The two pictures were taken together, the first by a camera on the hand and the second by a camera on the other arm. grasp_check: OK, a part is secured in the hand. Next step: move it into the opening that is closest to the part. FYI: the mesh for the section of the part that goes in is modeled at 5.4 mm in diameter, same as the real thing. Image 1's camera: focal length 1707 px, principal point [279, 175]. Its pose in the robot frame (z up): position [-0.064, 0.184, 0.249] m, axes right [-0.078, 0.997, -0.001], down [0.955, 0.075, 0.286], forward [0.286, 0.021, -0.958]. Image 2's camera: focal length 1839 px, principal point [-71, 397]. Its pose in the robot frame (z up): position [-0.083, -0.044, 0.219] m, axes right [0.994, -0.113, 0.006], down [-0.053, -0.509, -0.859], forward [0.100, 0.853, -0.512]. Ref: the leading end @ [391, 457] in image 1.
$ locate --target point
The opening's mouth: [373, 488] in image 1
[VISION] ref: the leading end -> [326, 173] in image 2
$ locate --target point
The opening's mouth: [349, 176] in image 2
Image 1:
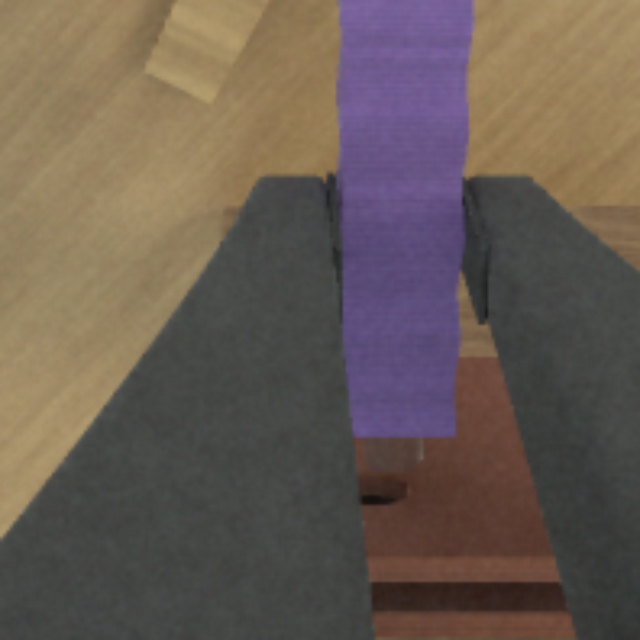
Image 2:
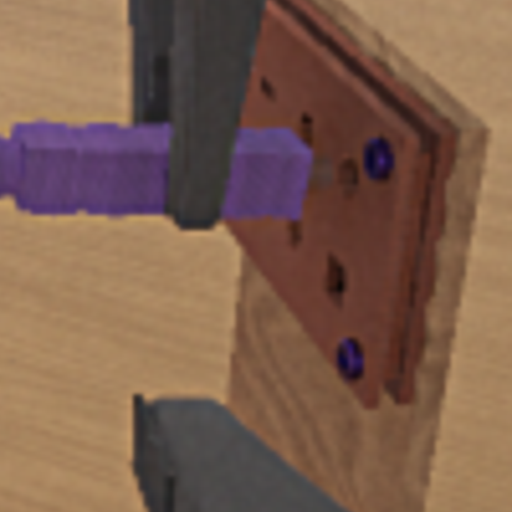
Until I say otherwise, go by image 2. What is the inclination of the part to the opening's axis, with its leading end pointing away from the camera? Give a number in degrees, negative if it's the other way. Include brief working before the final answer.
If it were straight, the part would be seen about 68° from end-on
It's seen about 65° from end-on
Its back end leans 68 - 65 = 3° toward the camera, so its leading end points away from the camera
Answer: 3
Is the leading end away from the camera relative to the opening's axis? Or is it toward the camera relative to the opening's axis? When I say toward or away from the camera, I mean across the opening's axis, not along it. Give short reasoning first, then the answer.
Image 2: leading end at [326, 173], opening at [349, 176]
Image 1: leading end at [391, 457], opening at [373, 488]
Let g be the gap along the axis, d the offset away from image 2's camera, and s the offset downward in image 2
s ≈ -0.6 mm
In image 2 it looks 3.3 mm out along the axis: 0.92 g + 0.39 d = 3.3
In image 1 it looks 1.5 mm across the axis (right is positive): 0.88 d - 0.48 s = 1.5
Solving: g = 3.0 mm, d = 1.4 mm
Answer: Away
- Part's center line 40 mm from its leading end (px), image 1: [402, 36]
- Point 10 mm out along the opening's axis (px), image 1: [375, 387]
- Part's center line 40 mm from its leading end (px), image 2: [67, 168]
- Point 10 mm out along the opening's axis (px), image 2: [285, 180]
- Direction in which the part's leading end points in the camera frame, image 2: [0.98, -0.01, 0.22]
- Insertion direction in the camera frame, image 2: [0.98, -0.09, 0.17]
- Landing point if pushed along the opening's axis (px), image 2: [345, 172]
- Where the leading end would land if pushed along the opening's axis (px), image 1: [390, 488]
